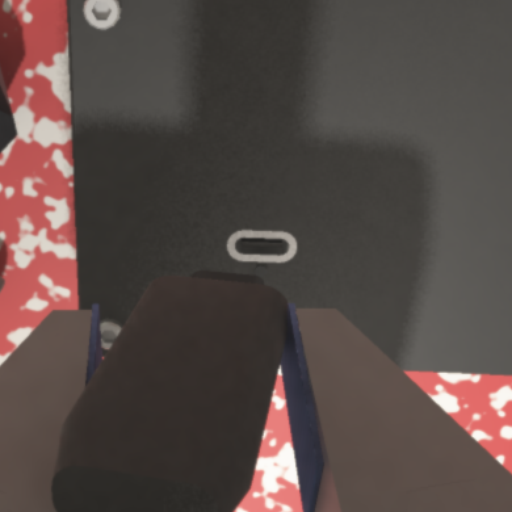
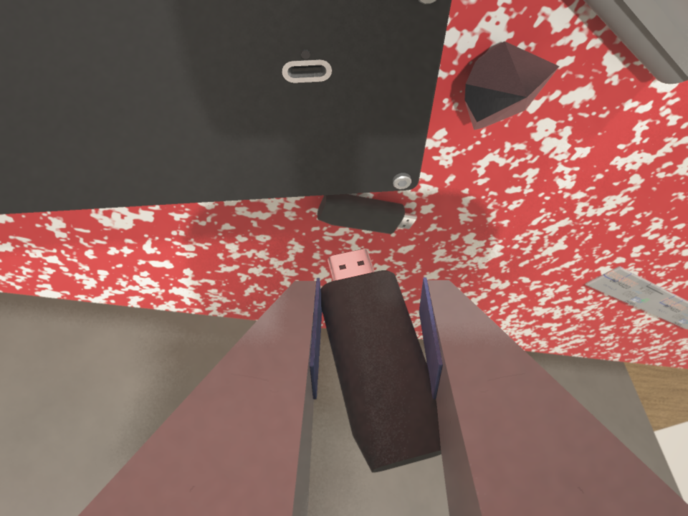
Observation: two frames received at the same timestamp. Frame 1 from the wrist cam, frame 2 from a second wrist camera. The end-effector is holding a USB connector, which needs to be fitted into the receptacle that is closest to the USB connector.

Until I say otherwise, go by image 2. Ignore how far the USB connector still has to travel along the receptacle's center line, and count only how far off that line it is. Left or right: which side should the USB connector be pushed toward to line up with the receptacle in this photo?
left
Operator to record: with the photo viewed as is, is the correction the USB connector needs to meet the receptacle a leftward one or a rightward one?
Leftward
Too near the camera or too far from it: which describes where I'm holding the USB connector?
Too far from it.
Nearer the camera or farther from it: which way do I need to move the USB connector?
Nearer the camera.
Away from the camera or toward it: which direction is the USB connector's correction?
Toward the camera.
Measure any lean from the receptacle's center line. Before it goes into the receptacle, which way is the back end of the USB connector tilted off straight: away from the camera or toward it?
The back end is tilted 2° away from the camera.
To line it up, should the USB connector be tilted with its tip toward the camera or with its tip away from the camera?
Tilt it 2° with its tip away from the camera.
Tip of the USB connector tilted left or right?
Left
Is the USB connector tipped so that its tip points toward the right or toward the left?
Its tip points toward the left.
